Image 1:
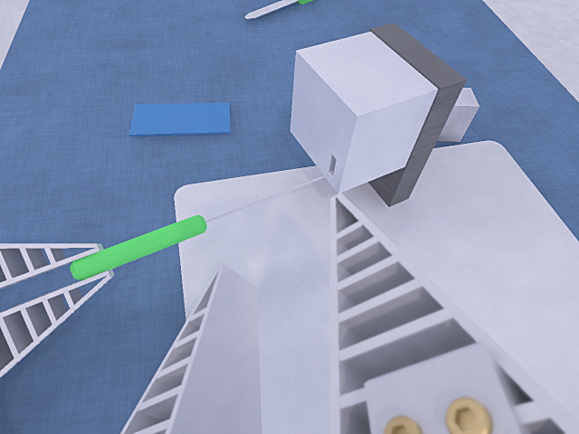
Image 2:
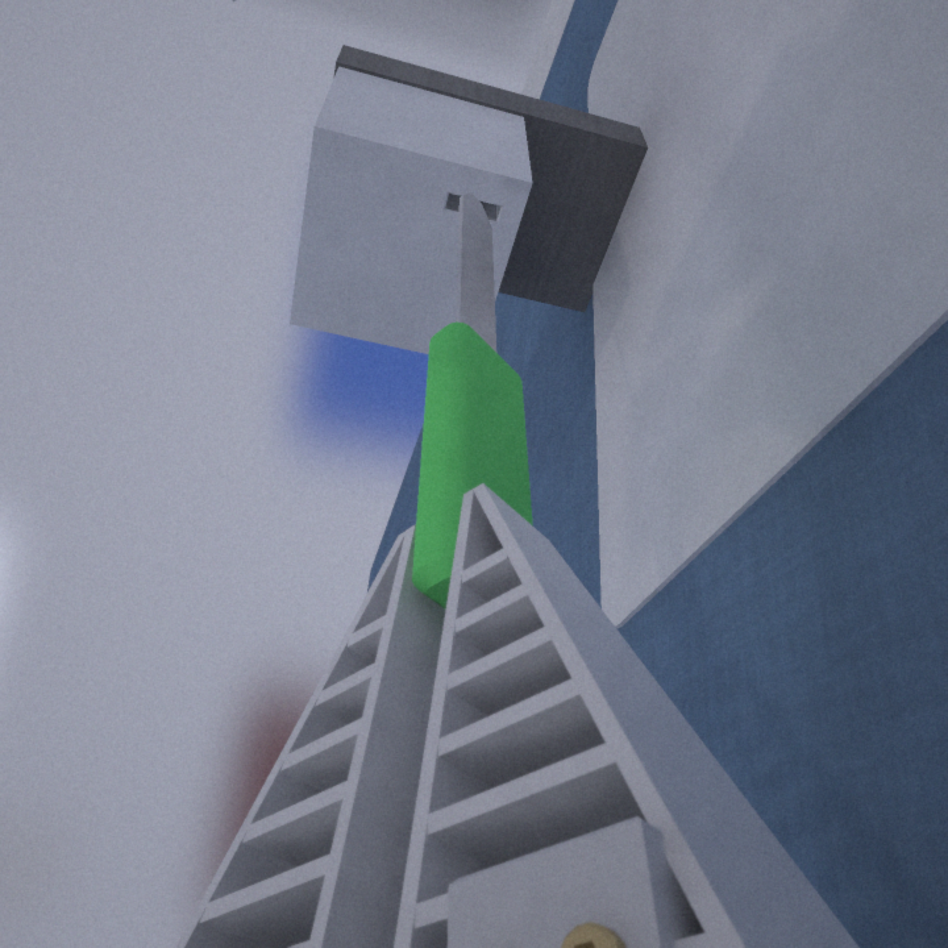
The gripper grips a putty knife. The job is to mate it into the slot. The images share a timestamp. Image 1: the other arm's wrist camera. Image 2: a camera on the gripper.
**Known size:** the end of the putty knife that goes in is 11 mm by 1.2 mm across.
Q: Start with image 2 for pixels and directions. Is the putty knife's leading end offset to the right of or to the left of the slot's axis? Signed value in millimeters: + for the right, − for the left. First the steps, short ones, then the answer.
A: Tip at (475, 199), slot at (473, 208)
Gap along the axis ≈ 6.4 mm
Pushed straight in, it lands at (475, 188)
Its miss has a component of 2.8 px to the right
Scale that way ≈ 3.84 px/mm
Offset = 2.8 / 3.84 = 0.7 mm
Answer: 0.7
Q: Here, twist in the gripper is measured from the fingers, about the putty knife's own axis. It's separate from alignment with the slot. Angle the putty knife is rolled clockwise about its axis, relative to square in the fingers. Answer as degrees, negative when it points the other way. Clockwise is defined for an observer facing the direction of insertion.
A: 0
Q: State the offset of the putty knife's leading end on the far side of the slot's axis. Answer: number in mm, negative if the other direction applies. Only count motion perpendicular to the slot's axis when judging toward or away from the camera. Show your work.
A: Image 2: tip at (475, 199), slot at (473, 208)
Image 1: tip at (327, 175), slot at (331, 166)
Let g be the gap along the axis, d the offset away from image 2's camera, and s the offset to the right in image 2
s ≈ 0.7 mm
In image 2 it looks -2.2 mm out along the axis: 0.41 g + 0.91 d = -2.2
In image 1 it looks 4.1 mm out along the axis: 0.89 g + 0.35 d + 0.28 s = 4.1
Solving: g = 6.5 mm, d = -5.3 mm
Answer: -5.3
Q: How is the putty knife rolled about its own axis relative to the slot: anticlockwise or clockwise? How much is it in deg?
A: 35 deg clockwise
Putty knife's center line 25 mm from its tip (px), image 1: (286, 190)
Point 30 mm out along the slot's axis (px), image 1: (284, 183)
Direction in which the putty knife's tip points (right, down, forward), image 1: [0.88, -0.36, 0.32]
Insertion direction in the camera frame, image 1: [0.88, -0.36, 0.32]
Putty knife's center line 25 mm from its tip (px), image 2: (476, 245)
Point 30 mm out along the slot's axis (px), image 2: (473, 262)
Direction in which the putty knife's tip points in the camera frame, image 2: [0.00, -0.67, 0.74]
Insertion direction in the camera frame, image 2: [0.00, -0.67, 0.74]
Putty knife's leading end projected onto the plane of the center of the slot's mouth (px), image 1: (337, 171)
